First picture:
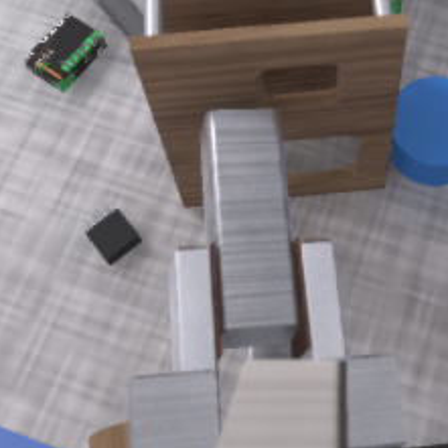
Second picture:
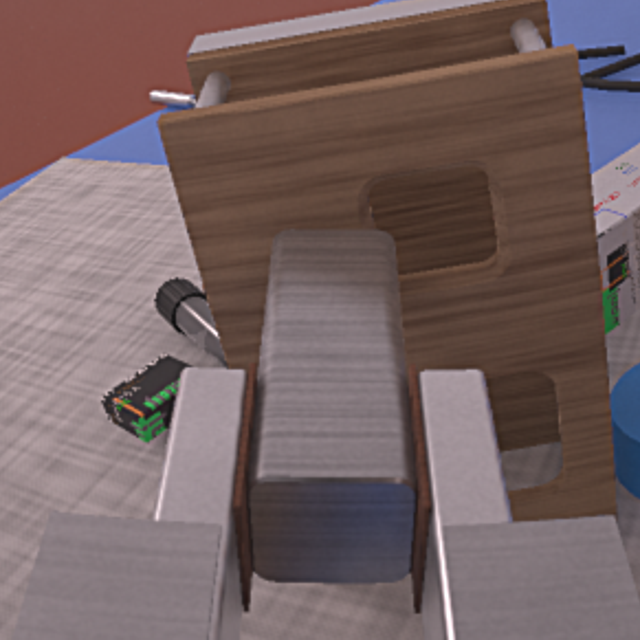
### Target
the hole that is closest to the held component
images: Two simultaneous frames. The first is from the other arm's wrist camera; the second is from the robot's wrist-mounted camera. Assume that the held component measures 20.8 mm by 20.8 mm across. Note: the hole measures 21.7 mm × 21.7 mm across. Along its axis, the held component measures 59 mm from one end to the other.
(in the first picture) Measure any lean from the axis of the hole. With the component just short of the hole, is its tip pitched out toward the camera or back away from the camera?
Out toward the camera
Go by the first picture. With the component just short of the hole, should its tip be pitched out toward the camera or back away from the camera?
Back away from the camera
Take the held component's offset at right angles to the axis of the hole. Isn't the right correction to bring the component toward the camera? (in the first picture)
Yes
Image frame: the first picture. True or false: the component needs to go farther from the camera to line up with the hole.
False
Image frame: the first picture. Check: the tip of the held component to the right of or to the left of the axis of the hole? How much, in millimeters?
18.5 mm left
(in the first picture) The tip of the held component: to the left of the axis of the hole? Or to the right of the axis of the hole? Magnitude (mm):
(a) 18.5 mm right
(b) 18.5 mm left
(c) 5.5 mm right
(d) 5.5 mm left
b
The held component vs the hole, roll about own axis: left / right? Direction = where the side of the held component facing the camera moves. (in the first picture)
Right
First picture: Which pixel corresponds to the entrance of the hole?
(301, 87)
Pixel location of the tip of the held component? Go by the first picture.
(239, 123)
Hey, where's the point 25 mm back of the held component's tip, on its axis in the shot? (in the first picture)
(246, 208)
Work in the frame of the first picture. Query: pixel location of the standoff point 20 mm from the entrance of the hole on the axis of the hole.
(307, 151)
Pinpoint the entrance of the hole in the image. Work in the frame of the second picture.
(435, 230)
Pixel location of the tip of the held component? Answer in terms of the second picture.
(333, 279)
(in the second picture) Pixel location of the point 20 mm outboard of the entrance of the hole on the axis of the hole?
(443, 291)
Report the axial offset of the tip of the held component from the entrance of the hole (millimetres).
8.9
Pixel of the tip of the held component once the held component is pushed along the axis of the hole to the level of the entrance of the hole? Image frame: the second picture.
(334, 252)
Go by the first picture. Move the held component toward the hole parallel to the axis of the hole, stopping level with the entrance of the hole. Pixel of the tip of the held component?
(237, 95)
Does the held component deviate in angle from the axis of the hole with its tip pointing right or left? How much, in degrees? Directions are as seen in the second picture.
1° left
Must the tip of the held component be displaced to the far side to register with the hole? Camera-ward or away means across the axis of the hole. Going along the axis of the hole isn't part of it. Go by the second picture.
No
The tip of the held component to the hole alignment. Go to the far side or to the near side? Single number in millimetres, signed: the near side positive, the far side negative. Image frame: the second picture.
+4.0
